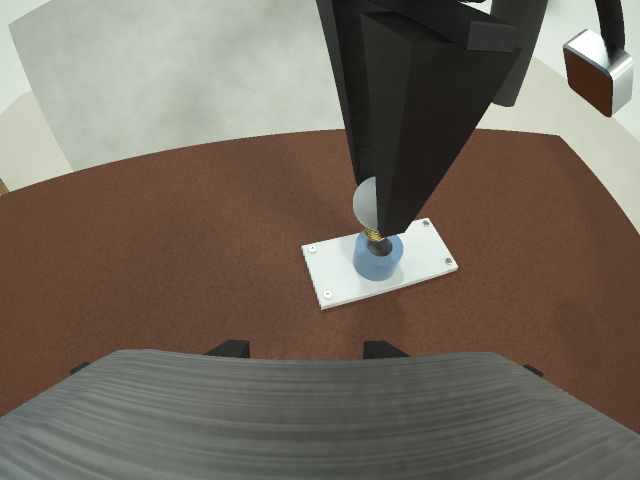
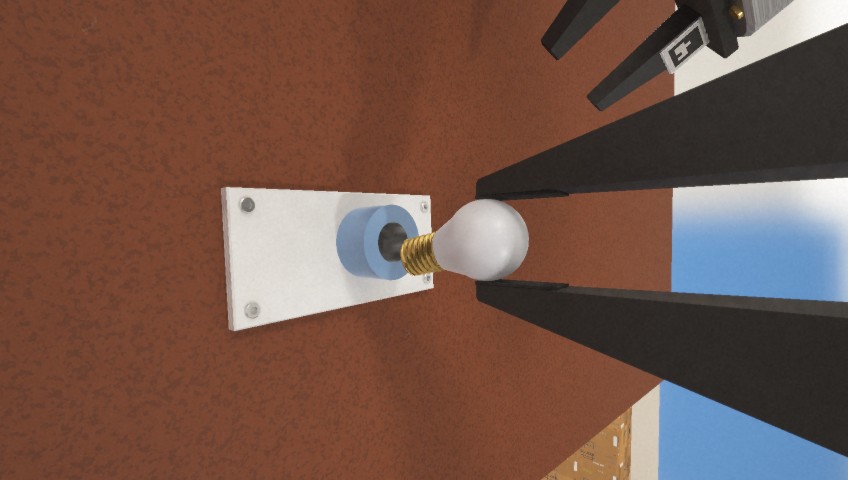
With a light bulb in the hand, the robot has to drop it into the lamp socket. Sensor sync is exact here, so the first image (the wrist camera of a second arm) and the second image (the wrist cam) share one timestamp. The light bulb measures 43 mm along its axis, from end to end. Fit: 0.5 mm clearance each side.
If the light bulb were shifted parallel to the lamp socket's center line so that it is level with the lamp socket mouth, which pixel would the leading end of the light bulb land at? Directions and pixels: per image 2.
(397, 256)
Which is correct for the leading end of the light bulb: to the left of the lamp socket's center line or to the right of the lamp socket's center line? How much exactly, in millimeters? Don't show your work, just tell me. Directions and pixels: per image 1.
left, 4 mm
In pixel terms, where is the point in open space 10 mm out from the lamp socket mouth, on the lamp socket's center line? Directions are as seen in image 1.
(382, 234)
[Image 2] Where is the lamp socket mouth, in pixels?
(393, 242)
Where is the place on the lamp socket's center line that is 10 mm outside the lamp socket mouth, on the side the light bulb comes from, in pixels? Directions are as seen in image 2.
(412, 242)
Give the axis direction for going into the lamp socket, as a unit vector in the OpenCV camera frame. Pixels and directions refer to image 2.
[-0.74, 0.00, 0.68]
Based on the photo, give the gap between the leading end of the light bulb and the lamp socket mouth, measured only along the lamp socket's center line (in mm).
7 mm
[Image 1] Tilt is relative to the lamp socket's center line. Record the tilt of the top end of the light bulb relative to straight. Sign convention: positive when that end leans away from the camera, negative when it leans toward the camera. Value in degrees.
-15°
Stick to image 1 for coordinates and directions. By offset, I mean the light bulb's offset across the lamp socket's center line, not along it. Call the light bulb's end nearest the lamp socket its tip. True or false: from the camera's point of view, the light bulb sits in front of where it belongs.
False
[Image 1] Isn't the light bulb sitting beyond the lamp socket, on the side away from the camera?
Yes
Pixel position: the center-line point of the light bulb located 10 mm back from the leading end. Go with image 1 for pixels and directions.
(377, 222)
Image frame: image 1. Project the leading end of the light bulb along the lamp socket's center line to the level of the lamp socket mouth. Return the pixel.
(373, 238)
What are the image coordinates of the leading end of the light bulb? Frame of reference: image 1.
(375, 230)
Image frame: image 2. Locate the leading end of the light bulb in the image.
(411, 257)
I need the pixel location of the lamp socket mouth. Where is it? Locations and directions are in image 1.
(379, 245)
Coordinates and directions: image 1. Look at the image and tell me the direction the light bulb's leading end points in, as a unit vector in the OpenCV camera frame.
[0.09, 0.40, 0.91]
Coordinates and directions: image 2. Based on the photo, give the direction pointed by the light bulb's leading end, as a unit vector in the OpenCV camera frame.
[-0.82, 0.21, 0.54]
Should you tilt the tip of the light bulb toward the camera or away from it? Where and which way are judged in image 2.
away
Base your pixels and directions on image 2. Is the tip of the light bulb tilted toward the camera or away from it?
toward
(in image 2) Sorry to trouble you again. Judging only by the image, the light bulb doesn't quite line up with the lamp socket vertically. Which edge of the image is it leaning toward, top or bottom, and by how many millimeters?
Bottom, 5 mm
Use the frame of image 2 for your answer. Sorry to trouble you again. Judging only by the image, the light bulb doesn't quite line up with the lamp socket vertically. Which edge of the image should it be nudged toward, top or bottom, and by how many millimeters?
Top, 5 mm
